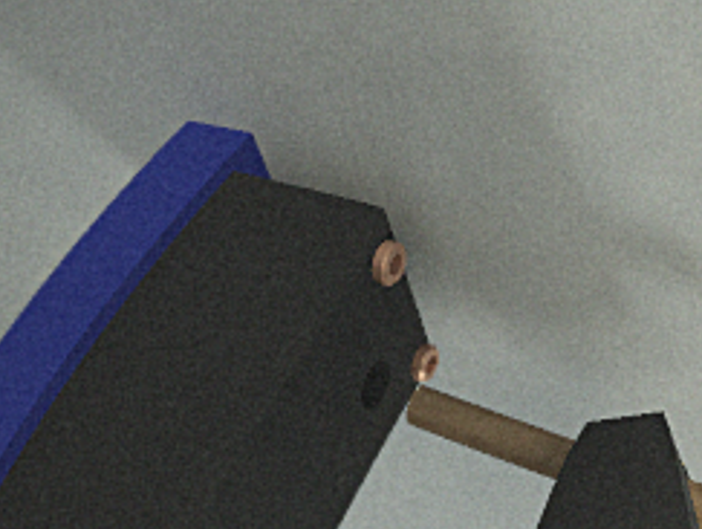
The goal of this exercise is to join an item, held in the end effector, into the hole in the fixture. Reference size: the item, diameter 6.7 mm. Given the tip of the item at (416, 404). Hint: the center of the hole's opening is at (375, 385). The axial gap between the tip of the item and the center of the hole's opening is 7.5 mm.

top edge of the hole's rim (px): (384, 361)
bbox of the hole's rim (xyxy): [361, 360, 389, 409]
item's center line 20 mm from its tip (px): (531, 447)
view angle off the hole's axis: 62°
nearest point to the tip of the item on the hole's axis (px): (415, 399)
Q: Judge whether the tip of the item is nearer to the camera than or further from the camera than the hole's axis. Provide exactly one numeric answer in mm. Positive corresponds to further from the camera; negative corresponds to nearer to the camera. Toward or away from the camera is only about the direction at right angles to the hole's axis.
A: 1
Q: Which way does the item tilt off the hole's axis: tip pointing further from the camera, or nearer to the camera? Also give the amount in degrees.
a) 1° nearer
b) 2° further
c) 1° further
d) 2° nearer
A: d
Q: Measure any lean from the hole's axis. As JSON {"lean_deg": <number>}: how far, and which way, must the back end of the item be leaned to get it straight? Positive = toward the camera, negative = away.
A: {"lean_deg": 2}
